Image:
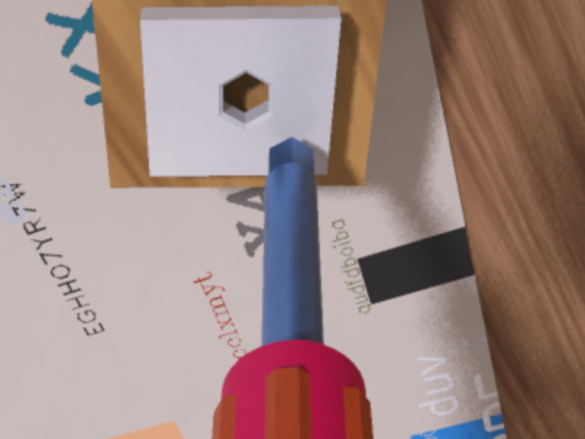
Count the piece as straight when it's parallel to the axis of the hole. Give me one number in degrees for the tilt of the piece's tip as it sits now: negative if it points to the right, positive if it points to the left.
-3°
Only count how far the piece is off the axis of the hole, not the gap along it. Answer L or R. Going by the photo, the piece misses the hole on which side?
R
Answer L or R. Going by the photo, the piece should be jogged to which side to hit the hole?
L
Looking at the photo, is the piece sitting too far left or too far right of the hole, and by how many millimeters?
Too far right, 8 mm
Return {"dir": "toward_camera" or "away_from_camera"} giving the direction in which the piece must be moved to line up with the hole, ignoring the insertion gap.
{"dir": "toward_camera"}
